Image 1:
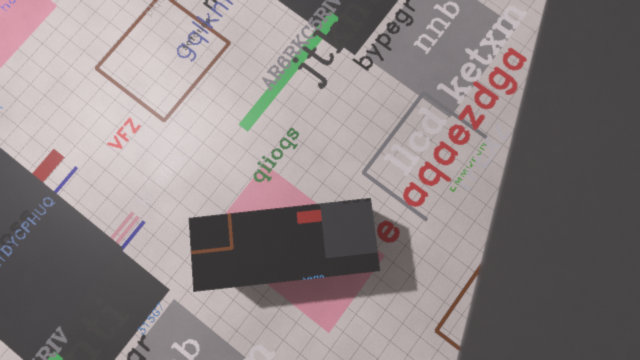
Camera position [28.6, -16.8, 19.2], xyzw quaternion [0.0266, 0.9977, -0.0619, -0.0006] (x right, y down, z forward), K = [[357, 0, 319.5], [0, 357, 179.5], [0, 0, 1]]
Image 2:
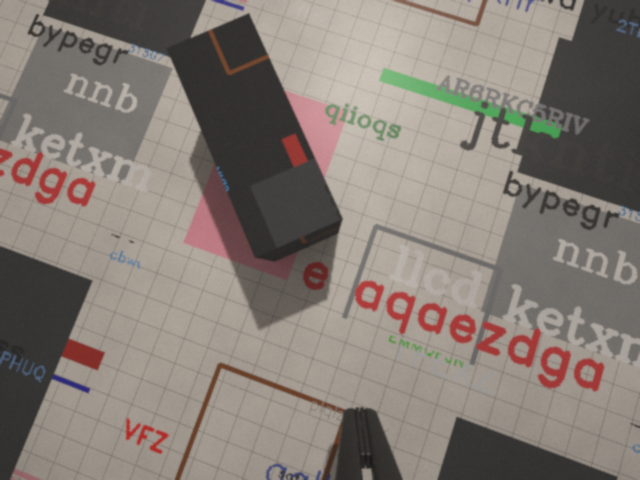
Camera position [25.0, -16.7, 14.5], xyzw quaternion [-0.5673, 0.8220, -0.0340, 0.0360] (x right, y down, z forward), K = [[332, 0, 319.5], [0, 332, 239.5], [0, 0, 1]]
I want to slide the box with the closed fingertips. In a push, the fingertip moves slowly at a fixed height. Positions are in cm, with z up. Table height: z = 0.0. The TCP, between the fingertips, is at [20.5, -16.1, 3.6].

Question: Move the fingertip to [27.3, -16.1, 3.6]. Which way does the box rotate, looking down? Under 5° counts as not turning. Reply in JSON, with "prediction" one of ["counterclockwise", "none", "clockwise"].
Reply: {"prediction": "none"}

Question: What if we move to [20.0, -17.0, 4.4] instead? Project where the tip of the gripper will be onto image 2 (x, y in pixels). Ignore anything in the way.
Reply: [396, 432]

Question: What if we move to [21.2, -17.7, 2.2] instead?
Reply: [388, 362]

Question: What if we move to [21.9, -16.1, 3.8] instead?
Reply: [343, 373]
